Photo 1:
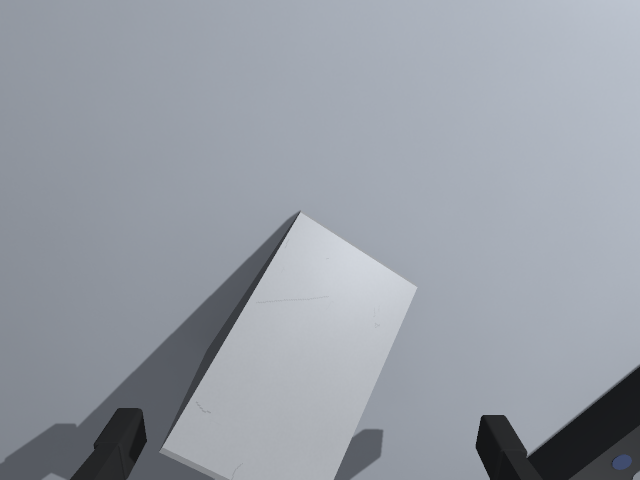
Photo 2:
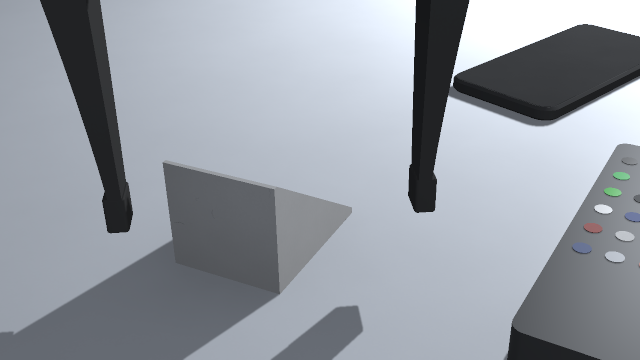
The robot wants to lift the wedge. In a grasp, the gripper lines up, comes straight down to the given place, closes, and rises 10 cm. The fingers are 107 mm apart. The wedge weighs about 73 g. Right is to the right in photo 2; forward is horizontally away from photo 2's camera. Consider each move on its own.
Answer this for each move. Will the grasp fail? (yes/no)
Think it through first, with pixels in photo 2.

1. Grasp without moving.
Open fingertips: (131, 222) and (411, 204)
Their height above the table: 27 mm
Way in: clear.
The fingers overlap it by 20 mm from their tips.
They only catch its edge, so the first finger pushes it aside.
Answer: yes

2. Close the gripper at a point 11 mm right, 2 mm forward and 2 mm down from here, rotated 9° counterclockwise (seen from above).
Open fingertips: (161, 234) and (431, 194)
Their height above the table: 25 mm
Way in: clear.
The fingers overlap it by 21 mm from their tips.
They meet a corner or a slope.
That's too steep for friction to hold.
Answer: yes
